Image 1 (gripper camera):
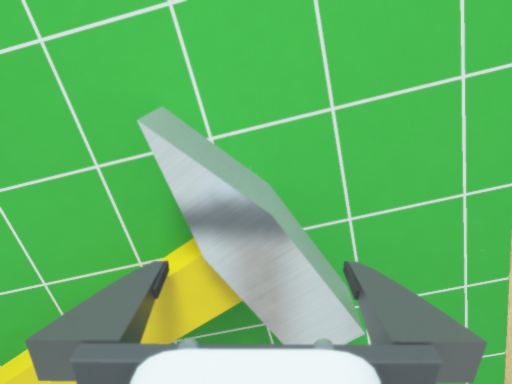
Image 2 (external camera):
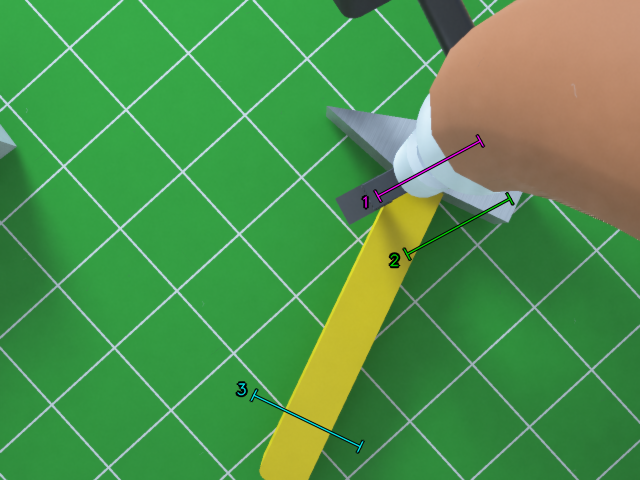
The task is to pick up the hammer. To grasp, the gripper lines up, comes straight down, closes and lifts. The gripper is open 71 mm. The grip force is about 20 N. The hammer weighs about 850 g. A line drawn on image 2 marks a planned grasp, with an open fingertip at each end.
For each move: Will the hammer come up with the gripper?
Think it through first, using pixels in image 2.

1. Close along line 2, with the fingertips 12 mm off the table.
Open fingertips: [407, 254] and [509, 198]
Way in: a finger hits the hammer at [520, 197].
Answer: No
